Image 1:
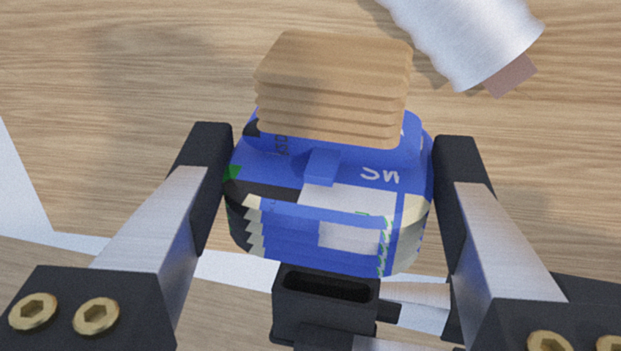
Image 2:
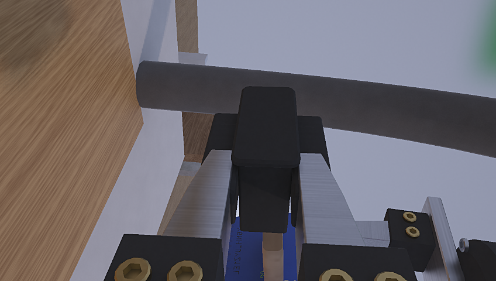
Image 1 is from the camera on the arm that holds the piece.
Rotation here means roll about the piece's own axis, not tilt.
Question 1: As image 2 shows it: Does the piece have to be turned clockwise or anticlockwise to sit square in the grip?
clockwise
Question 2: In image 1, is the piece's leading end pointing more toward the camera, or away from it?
away
